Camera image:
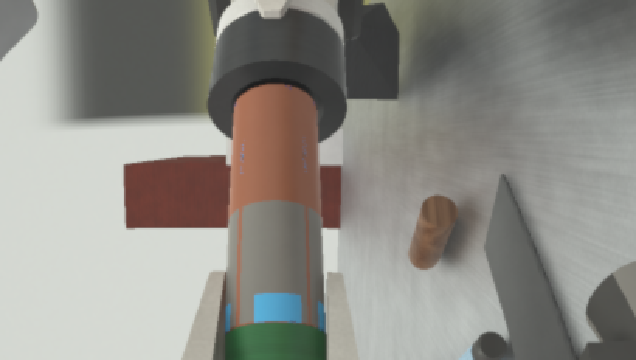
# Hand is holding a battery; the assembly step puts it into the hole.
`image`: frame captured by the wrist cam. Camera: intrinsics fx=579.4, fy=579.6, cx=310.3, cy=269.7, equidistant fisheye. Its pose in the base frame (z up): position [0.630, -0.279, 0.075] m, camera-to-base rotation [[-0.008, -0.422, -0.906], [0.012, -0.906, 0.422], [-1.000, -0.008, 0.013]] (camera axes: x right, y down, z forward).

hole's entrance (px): [277, 109]
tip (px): [275, 110]
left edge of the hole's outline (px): [235, 108]
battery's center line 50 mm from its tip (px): [275, 328]
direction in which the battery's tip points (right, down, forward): [-0.03, -0.92, 0.40]
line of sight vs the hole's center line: 49.2 degrees
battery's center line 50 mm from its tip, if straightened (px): [267, 325]
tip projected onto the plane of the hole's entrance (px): [276, 86]
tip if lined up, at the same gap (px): [276, 133]
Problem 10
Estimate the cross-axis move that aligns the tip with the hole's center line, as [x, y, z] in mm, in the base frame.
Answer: [-8.3, 0.0, 0.3]
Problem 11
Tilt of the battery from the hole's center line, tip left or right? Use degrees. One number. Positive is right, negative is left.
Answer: -1.7
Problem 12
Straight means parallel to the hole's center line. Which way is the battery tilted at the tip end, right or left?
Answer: Left
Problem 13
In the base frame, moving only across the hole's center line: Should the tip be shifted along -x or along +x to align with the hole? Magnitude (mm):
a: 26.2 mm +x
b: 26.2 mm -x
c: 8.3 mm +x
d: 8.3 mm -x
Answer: d
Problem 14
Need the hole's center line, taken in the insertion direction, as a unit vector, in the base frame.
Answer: [0.00, 1.00, 0.01]
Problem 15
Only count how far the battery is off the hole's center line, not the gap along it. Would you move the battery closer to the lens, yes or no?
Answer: No
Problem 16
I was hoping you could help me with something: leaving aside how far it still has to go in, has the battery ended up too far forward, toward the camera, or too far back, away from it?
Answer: forward
